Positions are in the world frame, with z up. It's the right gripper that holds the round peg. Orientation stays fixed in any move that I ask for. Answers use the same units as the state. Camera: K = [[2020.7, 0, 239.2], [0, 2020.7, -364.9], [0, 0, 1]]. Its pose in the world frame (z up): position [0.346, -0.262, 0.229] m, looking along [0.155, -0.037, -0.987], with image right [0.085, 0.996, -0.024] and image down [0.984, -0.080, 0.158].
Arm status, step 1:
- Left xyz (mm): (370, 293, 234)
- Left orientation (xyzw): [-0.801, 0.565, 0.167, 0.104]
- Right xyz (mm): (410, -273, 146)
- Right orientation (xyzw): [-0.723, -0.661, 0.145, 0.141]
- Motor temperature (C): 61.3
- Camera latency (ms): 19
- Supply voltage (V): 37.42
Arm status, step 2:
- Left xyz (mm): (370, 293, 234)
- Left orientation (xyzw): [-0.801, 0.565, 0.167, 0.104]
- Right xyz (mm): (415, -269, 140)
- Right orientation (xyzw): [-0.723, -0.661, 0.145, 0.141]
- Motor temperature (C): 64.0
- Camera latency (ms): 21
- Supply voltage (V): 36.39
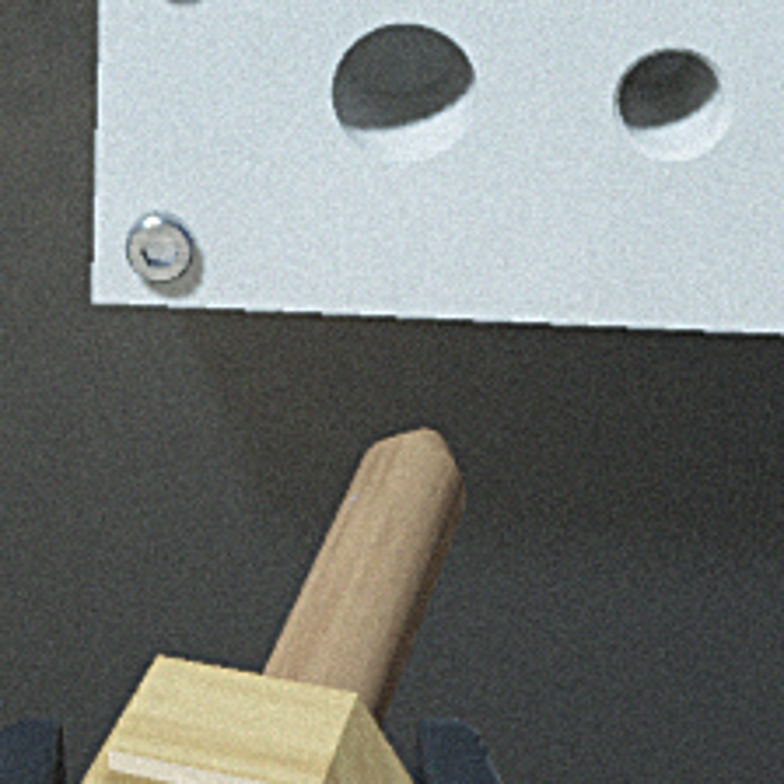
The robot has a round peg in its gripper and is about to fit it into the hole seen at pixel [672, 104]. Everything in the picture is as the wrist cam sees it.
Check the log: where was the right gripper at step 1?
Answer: (410, -273, 146)
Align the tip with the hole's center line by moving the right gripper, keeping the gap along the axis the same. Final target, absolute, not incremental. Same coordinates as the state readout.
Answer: (413, -246, 140)
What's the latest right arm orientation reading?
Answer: [-0.723, -0.661, 0.145, 0.141]
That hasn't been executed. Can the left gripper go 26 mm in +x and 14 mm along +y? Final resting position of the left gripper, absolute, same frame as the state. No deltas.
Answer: (396, 307, 234)
